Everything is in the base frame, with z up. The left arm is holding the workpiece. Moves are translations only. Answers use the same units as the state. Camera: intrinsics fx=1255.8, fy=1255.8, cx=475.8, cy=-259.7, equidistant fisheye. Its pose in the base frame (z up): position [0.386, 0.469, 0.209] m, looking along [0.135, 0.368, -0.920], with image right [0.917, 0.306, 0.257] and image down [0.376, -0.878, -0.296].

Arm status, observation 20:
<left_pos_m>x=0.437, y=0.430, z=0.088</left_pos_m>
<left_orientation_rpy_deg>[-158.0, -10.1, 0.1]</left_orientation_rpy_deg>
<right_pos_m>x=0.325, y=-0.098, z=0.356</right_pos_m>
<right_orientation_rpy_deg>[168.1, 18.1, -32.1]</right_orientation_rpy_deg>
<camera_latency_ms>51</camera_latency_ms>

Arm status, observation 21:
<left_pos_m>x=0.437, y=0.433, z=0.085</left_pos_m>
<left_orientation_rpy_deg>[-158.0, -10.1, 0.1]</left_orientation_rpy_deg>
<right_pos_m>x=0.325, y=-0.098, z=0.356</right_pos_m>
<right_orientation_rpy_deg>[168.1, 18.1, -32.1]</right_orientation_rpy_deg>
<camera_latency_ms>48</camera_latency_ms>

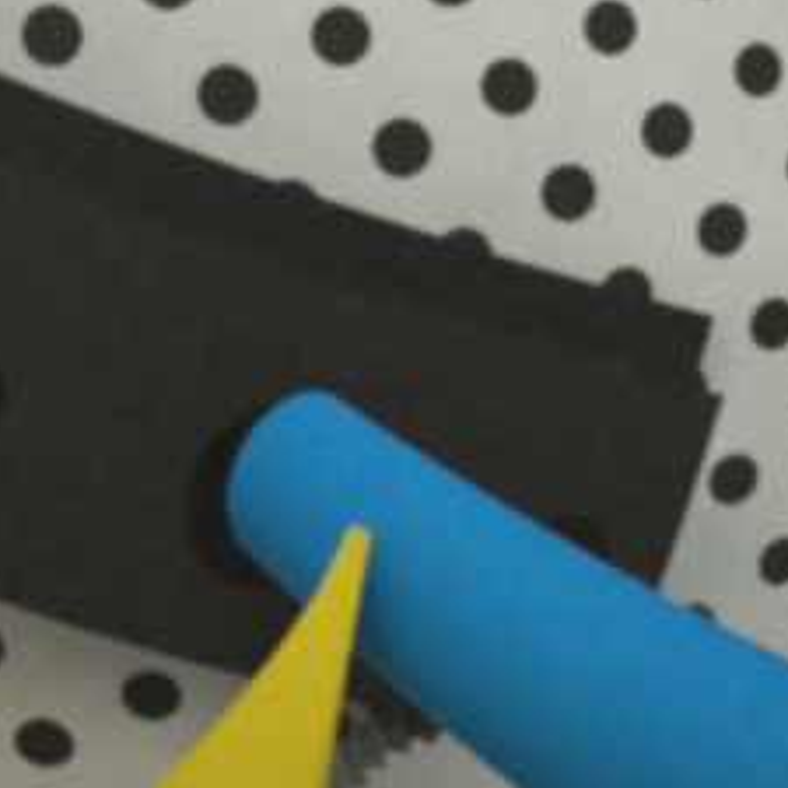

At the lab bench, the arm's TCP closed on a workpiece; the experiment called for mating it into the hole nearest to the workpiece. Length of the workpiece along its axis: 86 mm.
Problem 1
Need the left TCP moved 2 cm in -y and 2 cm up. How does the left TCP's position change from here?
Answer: x=0.000, y=-0.020, z=0.020

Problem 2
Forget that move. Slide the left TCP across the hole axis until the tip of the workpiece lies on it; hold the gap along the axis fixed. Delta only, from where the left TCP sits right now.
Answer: x=0.000, y=-0.007, z=0.000

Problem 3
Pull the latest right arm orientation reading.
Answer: [168.1, 18.1, -32.1]
